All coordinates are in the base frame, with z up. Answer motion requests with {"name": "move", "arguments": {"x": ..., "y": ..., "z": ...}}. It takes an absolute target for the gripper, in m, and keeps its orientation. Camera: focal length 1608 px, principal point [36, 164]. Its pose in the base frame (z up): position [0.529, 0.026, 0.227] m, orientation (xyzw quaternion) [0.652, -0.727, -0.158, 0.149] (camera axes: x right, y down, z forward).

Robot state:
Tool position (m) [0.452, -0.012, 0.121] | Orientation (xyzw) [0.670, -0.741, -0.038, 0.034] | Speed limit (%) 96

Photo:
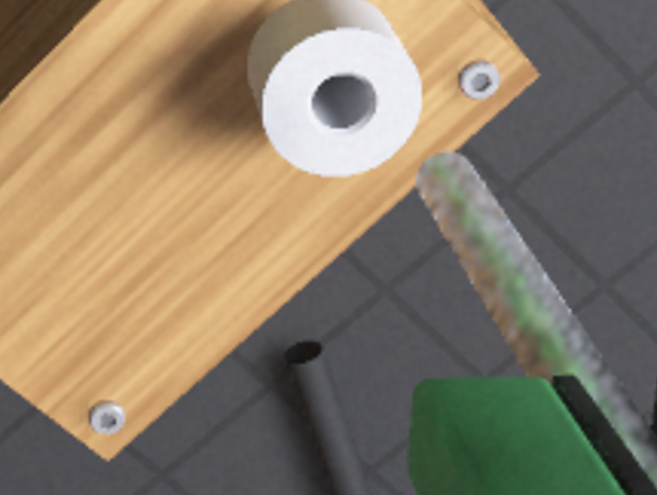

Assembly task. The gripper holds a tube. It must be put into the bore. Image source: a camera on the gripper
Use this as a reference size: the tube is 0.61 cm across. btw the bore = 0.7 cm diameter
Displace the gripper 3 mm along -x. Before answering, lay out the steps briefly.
Now at [0.452, -0.012, 0.121]
Move by [-0.003, 0.000, 0.000]
x: 0.452 - 0.003 = 0.449
y: -0.012 + 0.000 = -0.012
z: 0.121 + 0.000 = 0.121
=> {"name": "move", "arguments": {"x": 0.449, "y": -0.012, "z": 0.121}}
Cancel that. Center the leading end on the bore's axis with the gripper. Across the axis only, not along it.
{"name": "move", "arguments": {"x": 0.453, "y": -0.005, "z": 0.121}}
